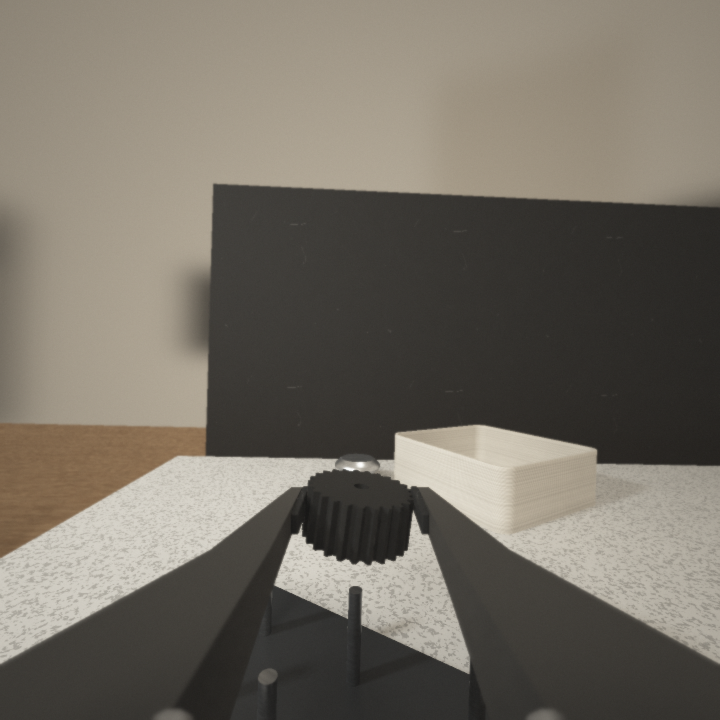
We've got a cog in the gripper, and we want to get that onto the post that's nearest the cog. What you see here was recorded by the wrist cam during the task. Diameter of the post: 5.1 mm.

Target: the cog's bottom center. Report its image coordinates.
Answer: (355, 534)
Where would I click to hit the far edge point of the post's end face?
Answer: (355, 585)
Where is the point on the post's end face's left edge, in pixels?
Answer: (348, 589)
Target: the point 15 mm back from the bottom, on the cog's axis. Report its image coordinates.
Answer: (360, 495)
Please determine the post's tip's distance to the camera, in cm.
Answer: 16.3 cm
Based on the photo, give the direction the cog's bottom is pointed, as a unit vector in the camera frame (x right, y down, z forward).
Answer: [-0.13, 0.99, 0.01]
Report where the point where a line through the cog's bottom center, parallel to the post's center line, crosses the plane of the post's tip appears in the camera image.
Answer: (353, 590)
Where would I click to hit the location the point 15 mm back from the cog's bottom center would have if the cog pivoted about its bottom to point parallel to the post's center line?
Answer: (356, 494)
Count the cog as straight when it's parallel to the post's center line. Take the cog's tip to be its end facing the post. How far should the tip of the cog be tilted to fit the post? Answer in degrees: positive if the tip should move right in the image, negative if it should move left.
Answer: +6°
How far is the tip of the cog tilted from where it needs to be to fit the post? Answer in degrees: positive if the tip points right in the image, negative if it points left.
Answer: -6°
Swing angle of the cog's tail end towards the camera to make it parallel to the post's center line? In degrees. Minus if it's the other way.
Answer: 0
